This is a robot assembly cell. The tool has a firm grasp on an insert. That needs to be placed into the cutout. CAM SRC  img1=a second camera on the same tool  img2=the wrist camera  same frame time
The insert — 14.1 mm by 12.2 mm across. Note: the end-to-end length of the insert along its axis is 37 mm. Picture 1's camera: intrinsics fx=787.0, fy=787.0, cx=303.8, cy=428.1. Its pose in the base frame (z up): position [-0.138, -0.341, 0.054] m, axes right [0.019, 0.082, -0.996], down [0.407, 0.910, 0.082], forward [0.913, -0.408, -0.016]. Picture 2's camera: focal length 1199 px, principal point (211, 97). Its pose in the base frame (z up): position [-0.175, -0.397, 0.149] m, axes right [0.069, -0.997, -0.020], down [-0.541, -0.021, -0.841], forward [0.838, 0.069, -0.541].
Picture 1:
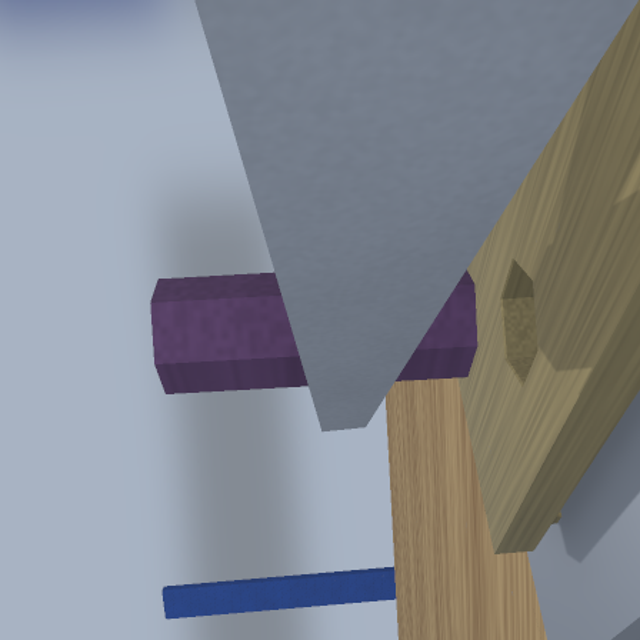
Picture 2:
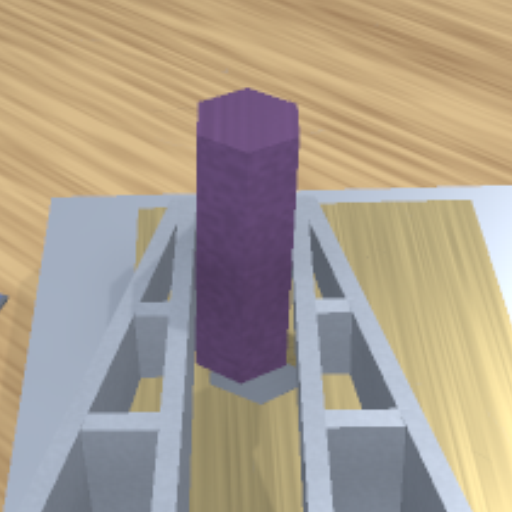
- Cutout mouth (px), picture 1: (517, 322)
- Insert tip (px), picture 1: (465, 319)
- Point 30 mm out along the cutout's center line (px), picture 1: (287, 341)
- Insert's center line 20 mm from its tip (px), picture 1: (302, 328)
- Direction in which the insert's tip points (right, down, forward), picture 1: [1.00, -0.06, 0.00]
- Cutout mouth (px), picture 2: (258, 360)
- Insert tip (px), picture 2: (240, 345)
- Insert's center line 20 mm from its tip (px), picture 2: (244, 231)
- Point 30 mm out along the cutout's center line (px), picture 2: (258, 194)
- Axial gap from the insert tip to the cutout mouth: 8.2 mm
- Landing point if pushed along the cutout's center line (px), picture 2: (241, 388)
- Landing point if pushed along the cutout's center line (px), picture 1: (531, 314)

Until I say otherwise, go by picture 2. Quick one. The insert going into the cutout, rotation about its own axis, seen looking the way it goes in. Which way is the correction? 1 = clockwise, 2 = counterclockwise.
2

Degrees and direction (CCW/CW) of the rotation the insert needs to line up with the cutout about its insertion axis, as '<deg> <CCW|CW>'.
2 CCW

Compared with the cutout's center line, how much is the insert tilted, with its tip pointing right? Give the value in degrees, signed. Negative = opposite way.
-2

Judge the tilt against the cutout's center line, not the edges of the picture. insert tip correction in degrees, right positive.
2

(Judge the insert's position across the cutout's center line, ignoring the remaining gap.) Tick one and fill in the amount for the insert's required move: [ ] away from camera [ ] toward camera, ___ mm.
Away from camera, 5.4 mm

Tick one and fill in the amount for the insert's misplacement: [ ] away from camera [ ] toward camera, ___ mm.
Toward camera, 5.4 mm

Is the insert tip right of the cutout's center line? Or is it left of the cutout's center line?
Left
